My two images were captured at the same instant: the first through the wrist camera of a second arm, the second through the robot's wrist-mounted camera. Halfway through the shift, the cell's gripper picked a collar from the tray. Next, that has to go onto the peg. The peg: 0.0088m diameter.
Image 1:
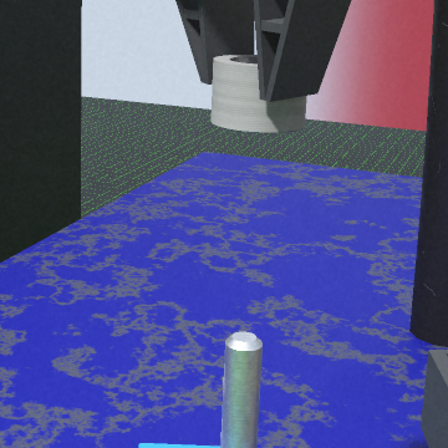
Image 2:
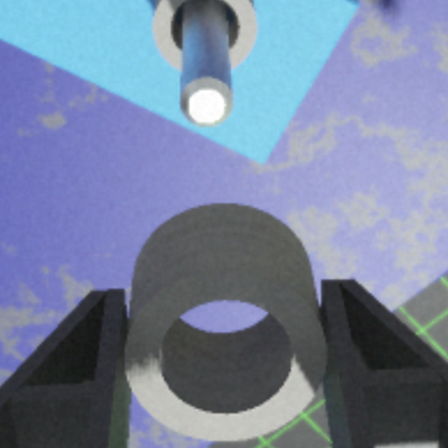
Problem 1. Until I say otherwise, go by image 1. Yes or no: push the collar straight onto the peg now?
Yes. It's lined up and straight, so push it straight on.
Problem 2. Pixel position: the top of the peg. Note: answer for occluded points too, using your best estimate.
(244, 336)
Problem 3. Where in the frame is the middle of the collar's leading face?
(257, 124)
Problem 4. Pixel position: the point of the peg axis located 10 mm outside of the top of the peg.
(246, 296)
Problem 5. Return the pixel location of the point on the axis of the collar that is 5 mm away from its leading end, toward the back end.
(258, 101)
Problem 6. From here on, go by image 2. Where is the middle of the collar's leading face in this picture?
(222, 281)
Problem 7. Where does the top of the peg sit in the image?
(206, 106)
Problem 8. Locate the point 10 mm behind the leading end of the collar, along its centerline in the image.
(224, 334)
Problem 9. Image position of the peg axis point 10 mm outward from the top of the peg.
(207, 132)
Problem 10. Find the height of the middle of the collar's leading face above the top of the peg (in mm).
50.9
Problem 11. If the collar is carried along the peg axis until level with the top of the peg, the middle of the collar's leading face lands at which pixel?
(215, 107)
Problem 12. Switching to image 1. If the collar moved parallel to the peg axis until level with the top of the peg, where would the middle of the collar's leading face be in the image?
(246, 339)
